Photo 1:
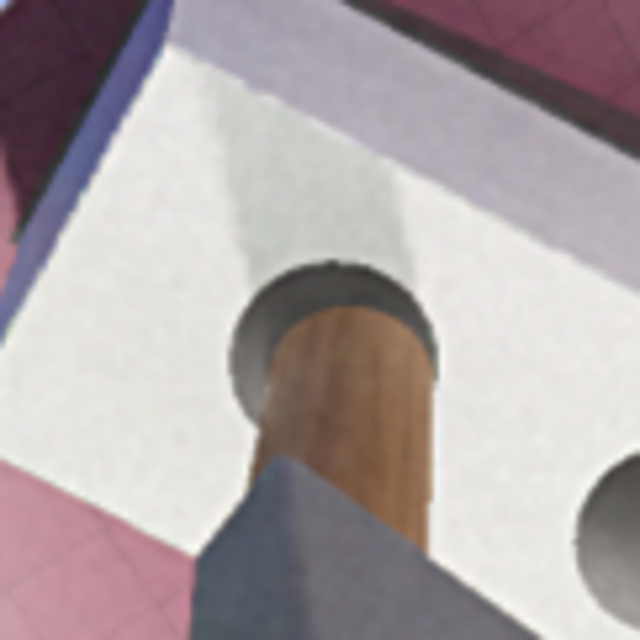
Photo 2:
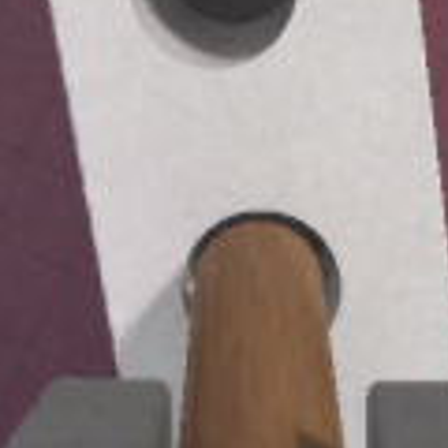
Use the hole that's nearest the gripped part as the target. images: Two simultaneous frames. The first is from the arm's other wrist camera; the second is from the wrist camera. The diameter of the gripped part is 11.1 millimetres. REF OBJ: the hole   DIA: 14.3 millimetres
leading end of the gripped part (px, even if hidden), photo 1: (352, 378)
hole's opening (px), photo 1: (333, 362)
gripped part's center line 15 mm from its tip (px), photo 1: (342, 464)
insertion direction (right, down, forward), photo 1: [0.00, -0.19, 0.98]
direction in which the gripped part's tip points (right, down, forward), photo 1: [0.06, -0.20, 0.98]
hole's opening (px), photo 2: (261, 289)
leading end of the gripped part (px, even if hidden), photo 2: (257, 278)
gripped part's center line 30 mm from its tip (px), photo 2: (260, 401)
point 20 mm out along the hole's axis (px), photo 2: (252, 354)
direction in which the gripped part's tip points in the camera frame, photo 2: [0.01, -0.37, 0.93]
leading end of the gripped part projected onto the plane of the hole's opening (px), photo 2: (258, 274)
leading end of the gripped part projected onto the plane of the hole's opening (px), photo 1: (351, 370)

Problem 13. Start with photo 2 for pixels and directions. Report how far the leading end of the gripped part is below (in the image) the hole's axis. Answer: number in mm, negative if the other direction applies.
-1.3

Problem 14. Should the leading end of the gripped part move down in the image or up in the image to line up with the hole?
down

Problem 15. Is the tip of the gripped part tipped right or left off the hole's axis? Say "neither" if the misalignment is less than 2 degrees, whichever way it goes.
left

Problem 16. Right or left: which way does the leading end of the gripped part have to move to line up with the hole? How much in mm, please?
right, 0.2 mm

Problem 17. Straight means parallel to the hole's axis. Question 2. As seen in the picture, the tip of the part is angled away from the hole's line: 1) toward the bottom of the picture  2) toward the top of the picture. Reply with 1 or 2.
2

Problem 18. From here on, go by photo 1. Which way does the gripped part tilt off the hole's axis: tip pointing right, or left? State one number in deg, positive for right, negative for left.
3.5

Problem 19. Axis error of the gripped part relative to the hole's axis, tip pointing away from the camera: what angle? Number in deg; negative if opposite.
-0.2
